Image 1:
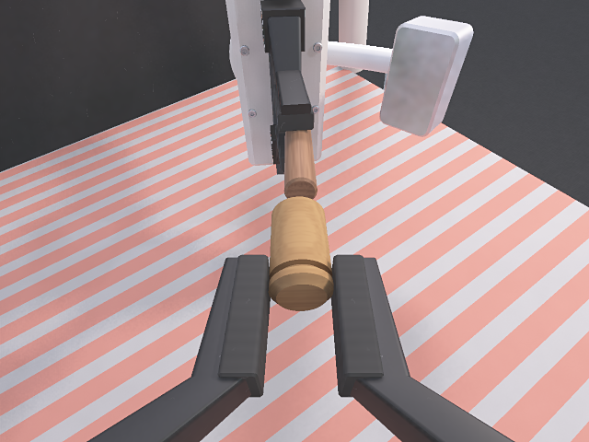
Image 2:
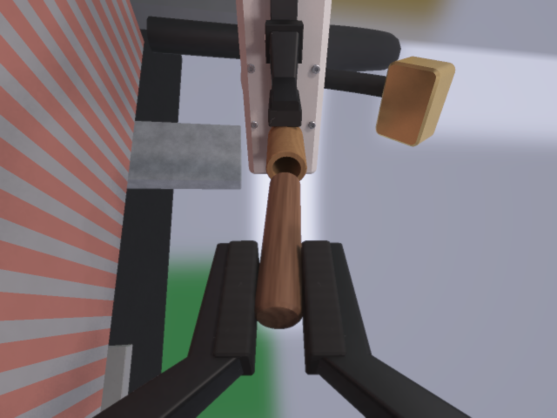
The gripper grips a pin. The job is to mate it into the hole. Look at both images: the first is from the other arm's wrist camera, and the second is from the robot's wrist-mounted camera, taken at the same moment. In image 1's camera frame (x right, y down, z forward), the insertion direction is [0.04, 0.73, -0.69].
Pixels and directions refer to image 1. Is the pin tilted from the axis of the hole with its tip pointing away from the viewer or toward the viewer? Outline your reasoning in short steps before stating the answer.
Tip at (300, 192)
30 mm back along its center line: (298, 148)
If it were straight, that would be at (298, 145)
The difference has a component of 3.0 px away from the viewer
At about 2.14 px/mm, that's 3.0 / 2.14 = 1.4 mm
Its back end leans asin(1.4 / 30) = 3° that way, so its tip points toward the viewer
Final answer: Toward

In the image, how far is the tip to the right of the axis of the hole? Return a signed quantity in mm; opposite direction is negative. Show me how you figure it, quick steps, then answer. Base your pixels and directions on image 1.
Tip at (300, 192), hole at (298, 216)
Gap along the axis ≈ 12.2 mm
Pushed straight in, it lands at (302, 217)
Its miss has a component of 3.9 px to the right
Scale that way ≈ 3.17 px/mm
Offset = 3.9 / 3.17 = 1.2 mm
Final answer: 1.2

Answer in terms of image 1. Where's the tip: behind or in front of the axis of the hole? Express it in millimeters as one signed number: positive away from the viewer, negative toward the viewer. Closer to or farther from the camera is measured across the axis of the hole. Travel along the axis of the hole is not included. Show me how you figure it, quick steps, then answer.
Image 1: tip at (300, 192), hole at (298, 216)
Image 2: tip at (285, 184), hole at (286, 169)
Let g be the gap along the axis, d the offset away from image 1's camera, and s the offset to the right in image 1
s ≈ 1.2 mm
In image 1 it looks 8.0 mm out along the axis: 0.7 g - 0.71 d + 0.01 s = 8.0
In image 2 it looks -0.7 mm across the axis (right is positive): -1.0 d + 0.08 s = -0.7
Solving: g = 12.2 mm, d = 0.8 mm
Final answer: 0.8
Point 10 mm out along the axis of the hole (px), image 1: (297, 195)
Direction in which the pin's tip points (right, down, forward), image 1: [0.03, 0.69, -0.72]
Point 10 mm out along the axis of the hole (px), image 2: (287, 183)
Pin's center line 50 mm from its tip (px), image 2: (278, 302)
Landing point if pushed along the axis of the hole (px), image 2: (284, 166)

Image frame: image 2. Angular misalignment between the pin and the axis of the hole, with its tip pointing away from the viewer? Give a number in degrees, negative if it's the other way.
0
